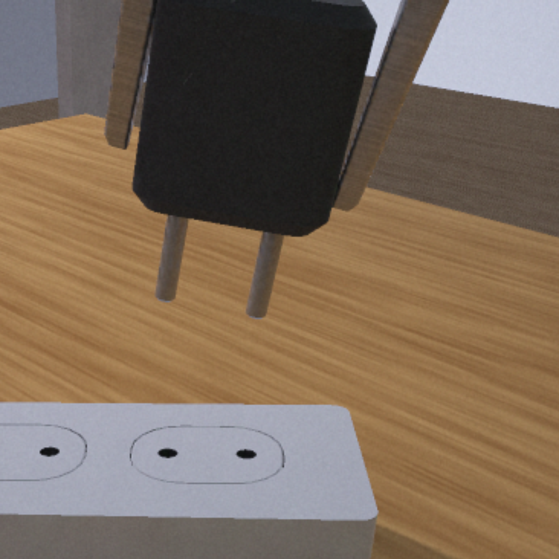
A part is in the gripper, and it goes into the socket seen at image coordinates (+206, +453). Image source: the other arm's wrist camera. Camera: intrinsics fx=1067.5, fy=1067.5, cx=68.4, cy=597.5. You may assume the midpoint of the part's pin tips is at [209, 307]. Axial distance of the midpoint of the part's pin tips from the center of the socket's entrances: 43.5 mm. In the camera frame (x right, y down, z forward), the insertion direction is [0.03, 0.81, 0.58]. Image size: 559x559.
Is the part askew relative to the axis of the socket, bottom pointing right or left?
Left
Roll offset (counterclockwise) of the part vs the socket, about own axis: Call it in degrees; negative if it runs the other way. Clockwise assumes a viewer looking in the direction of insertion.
-7.6
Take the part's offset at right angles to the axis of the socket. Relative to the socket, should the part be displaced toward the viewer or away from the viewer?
Away from the viewer
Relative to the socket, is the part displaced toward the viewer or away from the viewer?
Toward the viewer
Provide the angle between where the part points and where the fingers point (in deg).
5.8
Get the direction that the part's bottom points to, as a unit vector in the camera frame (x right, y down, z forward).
[-0.10, 0.79, 0.60]
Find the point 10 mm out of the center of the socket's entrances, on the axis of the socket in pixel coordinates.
[208, 416]
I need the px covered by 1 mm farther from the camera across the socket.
1.9
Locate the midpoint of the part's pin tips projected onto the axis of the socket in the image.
[215, 277]
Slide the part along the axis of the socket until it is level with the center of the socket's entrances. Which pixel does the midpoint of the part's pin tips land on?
[201, 490]
